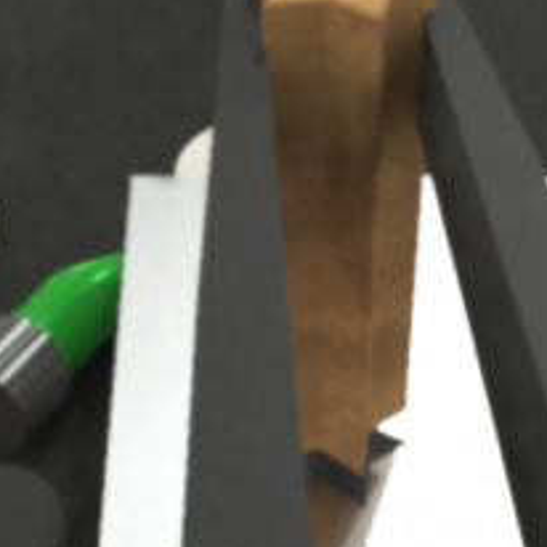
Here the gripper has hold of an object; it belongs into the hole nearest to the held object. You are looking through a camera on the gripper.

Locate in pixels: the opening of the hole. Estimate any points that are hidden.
(331, 443)
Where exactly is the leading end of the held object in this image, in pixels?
(330, 416)
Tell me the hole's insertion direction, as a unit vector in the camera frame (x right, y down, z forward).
[-0.04, 0.89, 0.46]
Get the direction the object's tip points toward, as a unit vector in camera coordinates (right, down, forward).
[0.01, 0.86, 0.51]
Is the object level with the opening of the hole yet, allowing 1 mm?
No
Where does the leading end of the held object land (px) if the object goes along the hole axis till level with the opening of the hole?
(328, 435)
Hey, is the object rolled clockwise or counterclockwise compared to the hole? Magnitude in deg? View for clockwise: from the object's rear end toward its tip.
0 degrees
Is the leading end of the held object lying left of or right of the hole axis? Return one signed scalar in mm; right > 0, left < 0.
-0.5
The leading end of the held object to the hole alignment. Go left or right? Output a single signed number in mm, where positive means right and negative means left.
0.5
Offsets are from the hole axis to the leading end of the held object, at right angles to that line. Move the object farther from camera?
No
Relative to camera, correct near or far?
Near
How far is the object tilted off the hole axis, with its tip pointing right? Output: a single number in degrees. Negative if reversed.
3
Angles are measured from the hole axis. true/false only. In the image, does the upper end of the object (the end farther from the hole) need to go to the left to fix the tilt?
false
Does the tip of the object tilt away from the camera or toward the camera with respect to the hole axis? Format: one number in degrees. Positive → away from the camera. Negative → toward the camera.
3
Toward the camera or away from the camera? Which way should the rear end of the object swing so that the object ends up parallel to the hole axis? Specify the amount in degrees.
Away, 3 degrees
